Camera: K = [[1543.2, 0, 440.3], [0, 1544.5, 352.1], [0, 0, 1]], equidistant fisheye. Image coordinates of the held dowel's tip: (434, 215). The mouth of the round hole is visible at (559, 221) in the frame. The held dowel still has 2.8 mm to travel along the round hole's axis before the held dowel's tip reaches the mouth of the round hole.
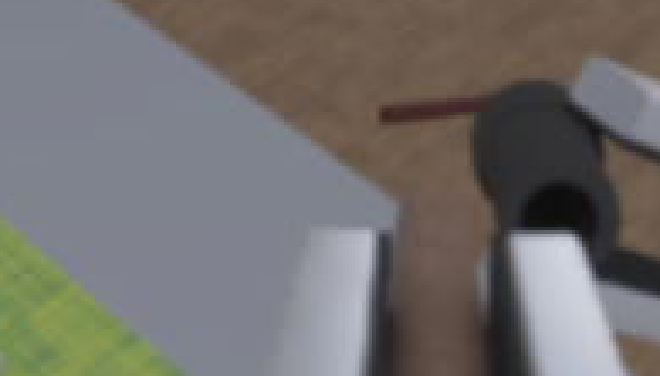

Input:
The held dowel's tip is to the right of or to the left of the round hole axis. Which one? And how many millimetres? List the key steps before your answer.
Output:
Tip at (434, 215), round hole at (559, 221)
Gap along the axis ≈ 2.8 mm
Pushed straight in, it lands at (434, 208)
Its miss has a component of 121.0 px to the left
Scale that way ≈ 9.46 px/mm
Offset = 121.0 / 9.46 = 12.8 mm
So: 12.8 mm left
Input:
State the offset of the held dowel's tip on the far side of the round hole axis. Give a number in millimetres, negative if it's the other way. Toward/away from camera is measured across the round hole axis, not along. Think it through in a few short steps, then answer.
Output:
Tip at (434, 215), round hole at (559, 221)
Gap along the axis ≈ 2.8 mm
Pushed straight in, it lands at (434, 208)
Its miss has a component of 34.5 px nearer to the camera
Scale that way ≈ 9.1 px/mm
Offset = 34.5 / 9.1 = 3.8 mm
So: -3.8
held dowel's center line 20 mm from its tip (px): (436, 274)
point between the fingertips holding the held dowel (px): (438, 307)
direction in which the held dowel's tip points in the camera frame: [-0.01, -0.35, 0.94]
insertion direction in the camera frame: [-0.01, -0.35, 0.94]
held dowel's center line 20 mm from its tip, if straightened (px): (436, 274)
